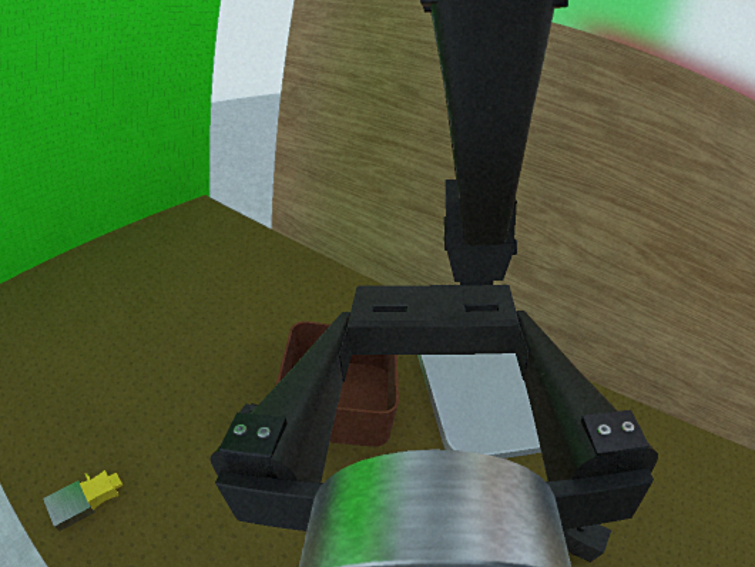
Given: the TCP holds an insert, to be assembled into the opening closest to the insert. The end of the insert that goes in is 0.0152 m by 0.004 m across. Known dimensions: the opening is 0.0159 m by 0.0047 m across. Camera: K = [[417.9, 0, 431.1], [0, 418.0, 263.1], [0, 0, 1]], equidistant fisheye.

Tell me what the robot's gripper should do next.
Shift the insert 3 mm to the right and 3 mm toward the viewer. Then guide it straight in.
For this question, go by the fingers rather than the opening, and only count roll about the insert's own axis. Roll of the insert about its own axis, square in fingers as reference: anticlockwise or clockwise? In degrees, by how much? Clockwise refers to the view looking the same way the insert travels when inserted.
0°
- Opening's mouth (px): [481, 307]
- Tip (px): [476, 283]
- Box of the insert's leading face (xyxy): [460, 280, 492, 285]
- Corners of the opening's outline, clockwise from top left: [464, 304], [497, 303], [499, 310], [465, 310]
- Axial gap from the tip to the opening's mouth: 12 mm
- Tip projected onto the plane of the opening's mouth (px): [475, 303]
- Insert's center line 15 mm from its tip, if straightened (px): [478, 255]
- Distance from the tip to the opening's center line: 4 mm
